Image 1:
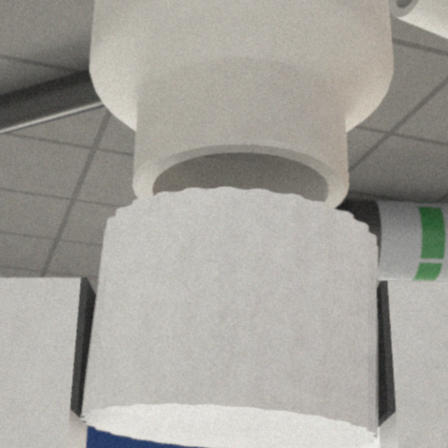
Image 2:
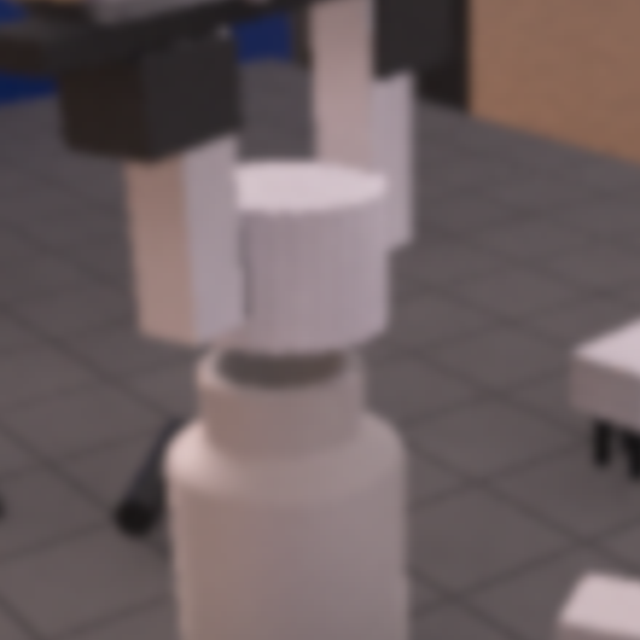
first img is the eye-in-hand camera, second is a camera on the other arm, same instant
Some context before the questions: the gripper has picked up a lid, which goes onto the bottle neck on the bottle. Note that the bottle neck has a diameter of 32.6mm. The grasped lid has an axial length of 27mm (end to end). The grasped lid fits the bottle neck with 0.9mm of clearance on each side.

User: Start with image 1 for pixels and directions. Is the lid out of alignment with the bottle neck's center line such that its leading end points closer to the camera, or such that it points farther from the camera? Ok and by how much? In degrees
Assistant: 0°

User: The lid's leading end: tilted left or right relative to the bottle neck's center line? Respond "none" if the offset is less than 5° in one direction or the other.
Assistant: none

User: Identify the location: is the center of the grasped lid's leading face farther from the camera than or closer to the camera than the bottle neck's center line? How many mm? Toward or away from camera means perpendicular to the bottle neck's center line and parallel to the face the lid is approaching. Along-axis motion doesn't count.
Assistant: 2.2 mm closer

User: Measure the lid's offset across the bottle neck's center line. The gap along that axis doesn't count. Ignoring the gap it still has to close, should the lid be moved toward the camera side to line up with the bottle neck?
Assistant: No
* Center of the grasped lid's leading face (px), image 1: x=240, y=244
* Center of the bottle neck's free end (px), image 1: x=240, y=194
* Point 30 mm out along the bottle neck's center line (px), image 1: x=239, y=391
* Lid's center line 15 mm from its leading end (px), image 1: x=234, y=346
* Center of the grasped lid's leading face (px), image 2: x=286, y=320
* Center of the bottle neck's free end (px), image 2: x=279, y=362
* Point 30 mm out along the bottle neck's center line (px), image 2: x=271, y=215
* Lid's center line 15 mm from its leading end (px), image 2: x=284, y=245
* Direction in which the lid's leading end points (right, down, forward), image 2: [0.00, 0.91, 0.40]
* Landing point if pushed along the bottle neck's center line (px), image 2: x=288, y=364
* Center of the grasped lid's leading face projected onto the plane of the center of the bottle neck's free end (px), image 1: x=241, y=187
